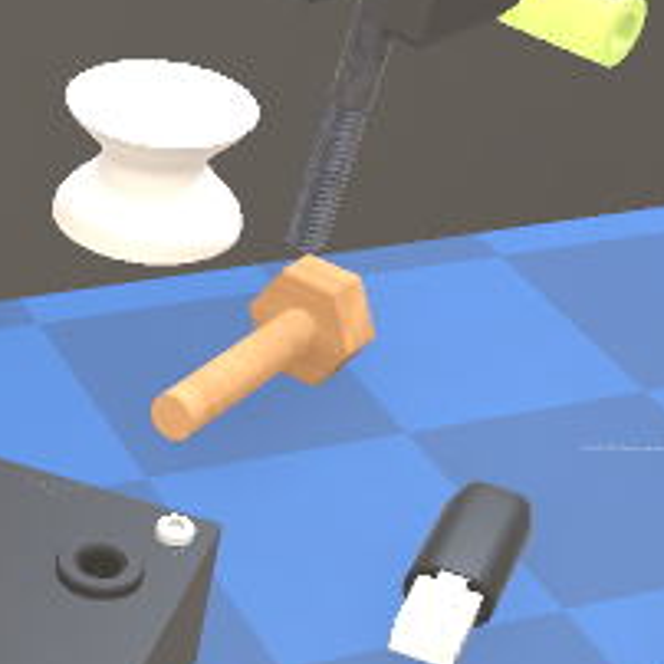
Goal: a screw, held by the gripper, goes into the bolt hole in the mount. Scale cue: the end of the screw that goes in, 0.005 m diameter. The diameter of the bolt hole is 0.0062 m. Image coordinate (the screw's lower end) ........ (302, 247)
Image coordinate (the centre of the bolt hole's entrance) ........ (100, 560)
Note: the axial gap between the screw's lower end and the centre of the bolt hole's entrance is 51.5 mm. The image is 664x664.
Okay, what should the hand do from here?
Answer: Swing the screw's rear end 7 degrees to the left and 9 degrees nearer to the camera, pivoting on its tip. Shift the screw 18.8 mm to the left. Then guide it straight in.
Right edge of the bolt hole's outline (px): (122, 564)
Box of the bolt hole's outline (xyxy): [78, 547, 122, 574]
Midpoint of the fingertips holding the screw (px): (389, 3)
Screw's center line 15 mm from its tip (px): (343, 122)
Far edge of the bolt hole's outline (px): (103, 547)
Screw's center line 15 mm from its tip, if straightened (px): (327, 126)
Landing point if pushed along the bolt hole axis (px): (234, 583)
